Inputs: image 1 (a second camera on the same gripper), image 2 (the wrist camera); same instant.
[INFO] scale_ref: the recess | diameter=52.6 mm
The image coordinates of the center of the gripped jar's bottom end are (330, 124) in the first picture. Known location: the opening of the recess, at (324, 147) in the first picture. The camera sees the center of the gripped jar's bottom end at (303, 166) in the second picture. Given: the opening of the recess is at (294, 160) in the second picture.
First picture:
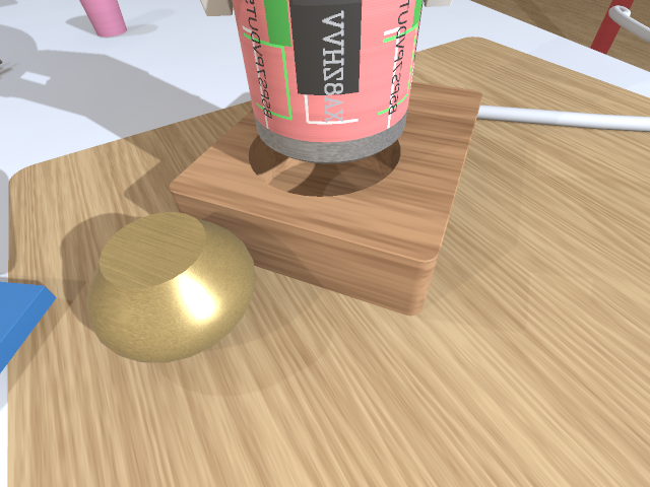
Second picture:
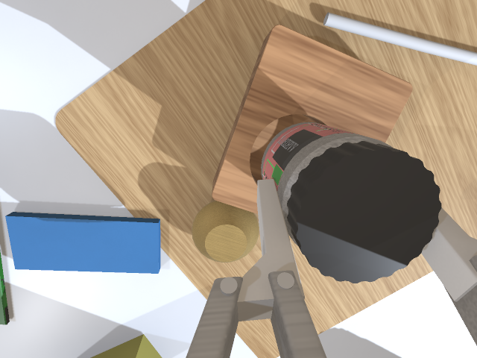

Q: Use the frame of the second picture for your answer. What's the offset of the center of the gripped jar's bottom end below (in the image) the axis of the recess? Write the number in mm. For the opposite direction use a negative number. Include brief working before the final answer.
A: Leading end at (303, 166), recess at (294, 160)
Gap along the axis ≈ 9.3 mm
Pushed straight in, it lands at (298, 162)
Its miss has a component of 1.6 px down in the image
Scale that way ≈ 1.69 px/mm
Offset = 1.6 / 1.69 = 0.9 mm
Answer: +0.9

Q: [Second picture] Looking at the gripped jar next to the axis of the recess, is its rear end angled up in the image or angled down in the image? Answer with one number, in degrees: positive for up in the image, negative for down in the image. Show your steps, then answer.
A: Leading end at (303, 166)
50 mm back along its center line: (343, 200)
If it were straight, that would be at (343, 199)
The difference has a component of 0.8 px down in the image
At about 2.56 px/mm, that's 0.8 / 2.56 = 0.3 mm
Its rear end leans asin(0.3 / 50) = 0° that way
Answer: 0

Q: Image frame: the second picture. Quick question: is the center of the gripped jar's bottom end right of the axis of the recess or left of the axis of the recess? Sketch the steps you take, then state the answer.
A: Leading end at (303, 166), recess at (294, 160)
Gap along the axis ≈ 9.3 mm
Pushed straight in, it lands at (298, 162)
Its miss has a component of 4.2 px right
Scale that way ≈ 1.7 px/mm
Offset = 4.2 / 1.7 = 2.5 mm
Answer: right
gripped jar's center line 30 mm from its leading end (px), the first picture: (328, 20)
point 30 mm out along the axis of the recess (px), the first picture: (320, 56)
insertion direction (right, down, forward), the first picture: [0.03, 0.68, 0.74]
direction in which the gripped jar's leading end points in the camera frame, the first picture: [0.03, 0.67, 0.74]
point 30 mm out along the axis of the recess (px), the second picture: (311, 174)
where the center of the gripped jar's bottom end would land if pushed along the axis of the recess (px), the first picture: (331, 149)
